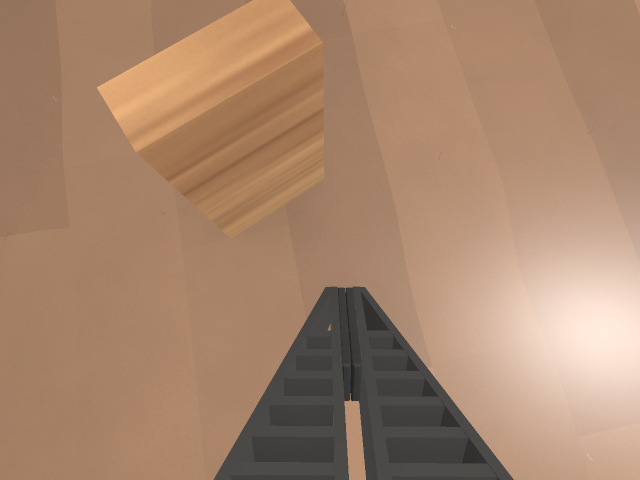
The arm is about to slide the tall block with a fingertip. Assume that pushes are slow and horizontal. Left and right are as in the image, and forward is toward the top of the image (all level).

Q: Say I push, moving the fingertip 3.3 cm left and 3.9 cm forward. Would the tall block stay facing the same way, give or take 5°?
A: No.

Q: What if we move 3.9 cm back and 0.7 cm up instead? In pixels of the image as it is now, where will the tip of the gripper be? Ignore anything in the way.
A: (348, 456)

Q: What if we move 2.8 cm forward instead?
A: (343, 212)
